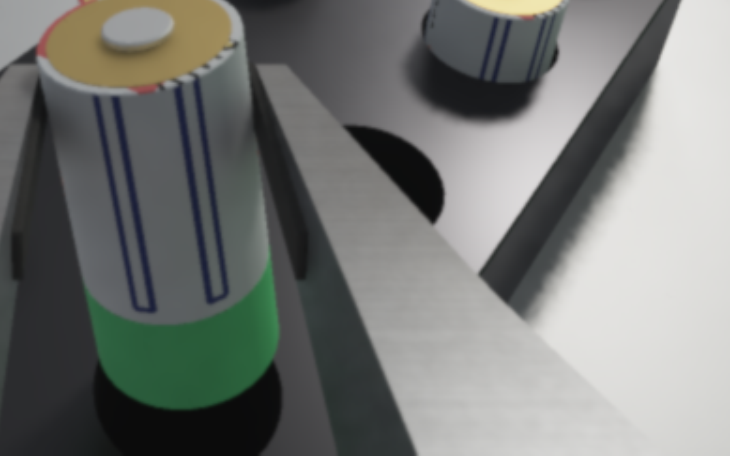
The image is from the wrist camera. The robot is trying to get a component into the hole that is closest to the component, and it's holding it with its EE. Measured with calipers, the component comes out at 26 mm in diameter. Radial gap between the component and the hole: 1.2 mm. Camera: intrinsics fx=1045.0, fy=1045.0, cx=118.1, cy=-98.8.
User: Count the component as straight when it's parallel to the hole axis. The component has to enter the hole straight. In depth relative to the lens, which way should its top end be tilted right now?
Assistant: Toward the lens

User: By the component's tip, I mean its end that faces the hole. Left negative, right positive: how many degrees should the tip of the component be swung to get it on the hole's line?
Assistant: -9.6°

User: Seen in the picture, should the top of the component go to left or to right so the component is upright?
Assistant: right
